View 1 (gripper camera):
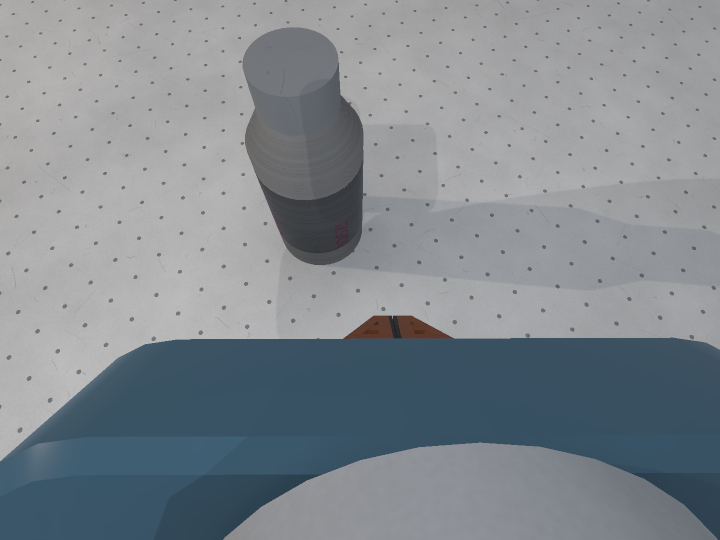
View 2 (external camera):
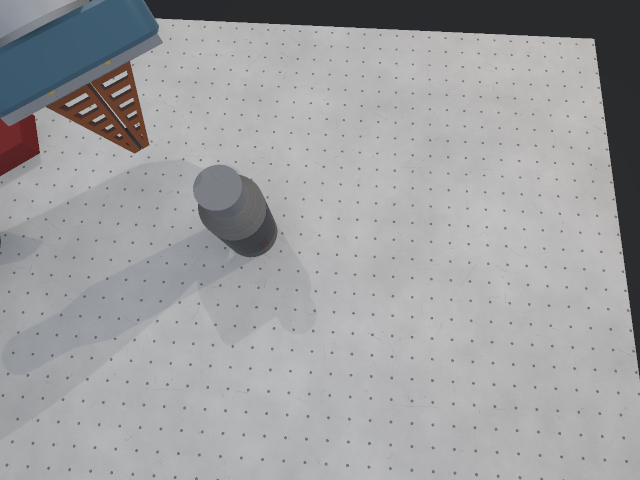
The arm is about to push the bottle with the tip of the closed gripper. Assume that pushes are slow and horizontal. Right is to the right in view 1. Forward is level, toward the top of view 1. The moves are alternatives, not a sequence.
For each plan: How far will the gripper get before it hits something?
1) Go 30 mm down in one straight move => All the way
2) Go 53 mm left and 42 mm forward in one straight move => All the way
